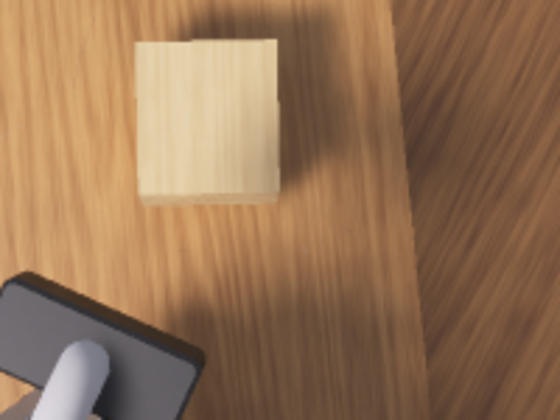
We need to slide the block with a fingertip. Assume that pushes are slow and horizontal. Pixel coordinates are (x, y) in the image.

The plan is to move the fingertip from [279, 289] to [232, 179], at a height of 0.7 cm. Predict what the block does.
It slides along with almost no turn.
